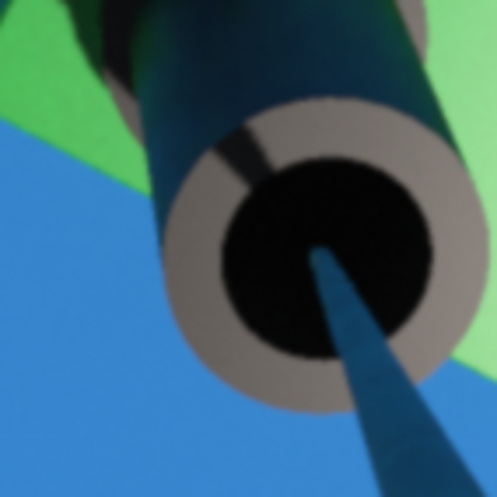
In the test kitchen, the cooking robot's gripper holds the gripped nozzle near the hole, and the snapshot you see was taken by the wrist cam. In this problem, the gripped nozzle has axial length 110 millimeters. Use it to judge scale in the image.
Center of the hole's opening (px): (326, 259)
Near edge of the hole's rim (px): (299, 160)
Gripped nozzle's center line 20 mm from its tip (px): (376, 380)
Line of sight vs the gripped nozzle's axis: 20 degrees
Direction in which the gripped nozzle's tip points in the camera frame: [-0.12, -0.44, 0.89]
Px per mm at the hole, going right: 17.4
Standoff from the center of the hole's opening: 2.1 mm
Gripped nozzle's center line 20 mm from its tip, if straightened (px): (354, 380)
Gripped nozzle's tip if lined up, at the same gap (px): (330, 271)
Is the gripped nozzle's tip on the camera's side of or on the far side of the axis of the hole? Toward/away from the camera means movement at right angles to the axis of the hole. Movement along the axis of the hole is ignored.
Camera's side
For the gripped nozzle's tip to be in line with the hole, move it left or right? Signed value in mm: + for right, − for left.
0.3
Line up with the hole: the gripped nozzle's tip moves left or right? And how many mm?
0.3 mm right
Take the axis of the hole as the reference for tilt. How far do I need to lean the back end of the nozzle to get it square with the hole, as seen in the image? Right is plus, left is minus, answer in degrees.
-3°
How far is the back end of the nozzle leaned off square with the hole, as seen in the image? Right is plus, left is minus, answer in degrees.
3°
